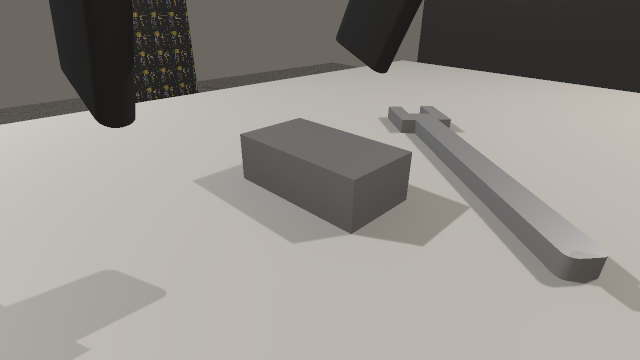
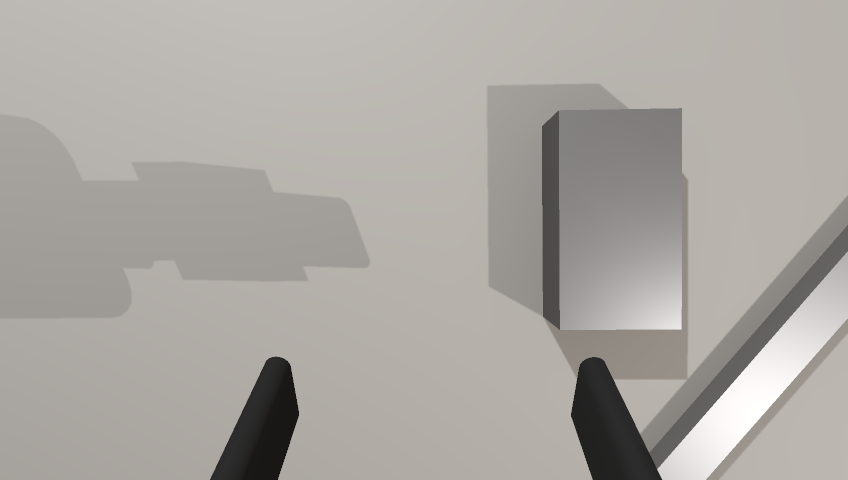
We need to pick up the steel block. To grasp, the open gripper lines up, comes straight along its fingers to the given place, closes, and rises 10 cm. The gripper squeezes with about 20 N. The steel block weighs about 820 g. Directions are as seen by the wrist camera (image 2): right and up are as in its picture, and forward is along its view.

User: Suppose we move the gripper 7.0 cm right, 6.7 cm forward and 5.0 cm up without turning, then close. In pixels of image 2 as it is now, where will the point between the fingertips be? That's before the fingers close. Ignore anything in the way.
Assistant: [598, 216]

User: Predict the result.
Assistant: It's held firmly, and lifts cleanly.
